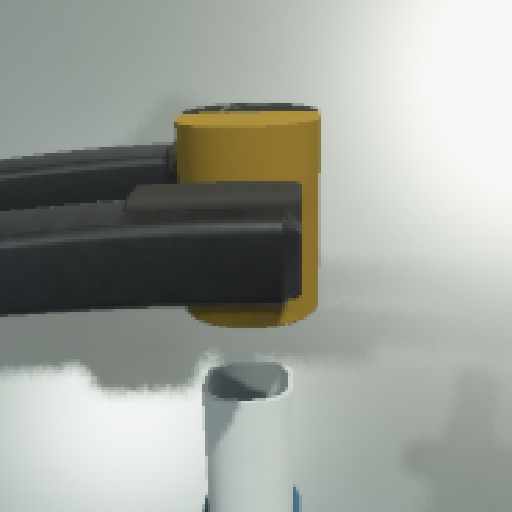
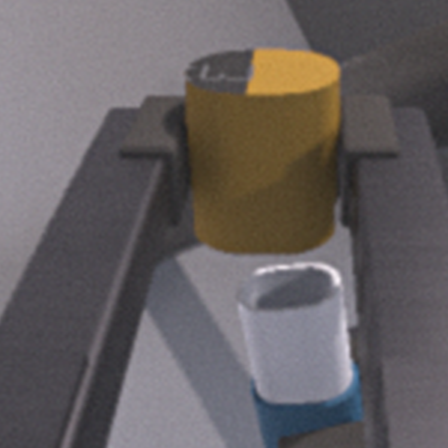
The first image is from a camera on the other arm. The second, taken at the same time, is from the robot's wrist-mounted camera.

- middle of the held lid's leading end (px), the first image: (253, 296)
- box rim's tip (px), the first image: (248, 380)
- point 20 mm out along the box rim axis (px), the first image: (245, 250)
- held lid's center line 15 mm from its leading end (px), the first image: (250, 200)
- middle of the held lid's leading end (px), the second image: (265, 225)
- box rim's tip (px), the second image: (288, 287)
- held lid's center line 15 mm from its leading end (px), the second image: (263, 144)
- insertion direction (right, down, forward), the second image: [0.13, 0.88, 0.46]
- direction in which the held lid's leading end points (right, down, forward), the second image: [0.00, 0.88, 0.47]
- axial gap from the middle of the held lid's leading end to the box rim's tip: 12.5 mm
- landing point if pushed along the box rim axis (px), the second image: (276, 285)
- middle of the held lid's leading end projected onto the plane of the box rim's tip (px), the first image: (254, 374)
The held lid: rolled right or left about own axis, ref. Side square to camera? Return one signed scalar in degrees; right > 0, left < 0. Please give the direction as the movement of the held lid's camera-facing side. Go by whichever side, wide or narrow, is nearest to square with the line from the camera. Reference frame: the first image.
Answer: -3
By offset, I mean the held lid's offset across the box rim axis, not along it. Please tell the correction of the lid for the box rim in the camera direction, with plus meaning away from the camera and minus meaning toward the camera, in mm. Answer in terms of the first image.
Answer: -2.2 mm
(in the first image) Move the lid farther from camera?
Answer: No
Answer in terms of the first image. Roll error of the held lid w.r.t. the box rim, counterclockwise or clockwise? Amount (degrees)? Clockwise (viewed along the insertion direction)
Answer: 0 degrees
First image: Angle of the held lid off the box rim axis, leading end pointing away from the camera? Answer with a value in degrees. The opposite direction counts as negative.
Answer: 7
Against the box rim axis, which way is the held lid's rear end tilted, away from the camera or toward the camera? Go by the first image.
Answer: toward
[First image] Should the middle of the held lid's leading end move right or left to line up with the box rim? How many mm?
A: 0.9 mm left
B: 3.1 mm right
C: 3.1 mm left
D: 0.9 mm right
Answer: A
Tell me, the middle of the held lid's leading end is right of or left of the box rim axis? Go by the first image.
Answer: right
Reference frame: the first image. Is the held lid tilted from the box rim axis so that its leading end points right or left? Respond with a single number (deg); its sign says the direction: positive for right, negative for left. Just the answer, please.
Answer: 1
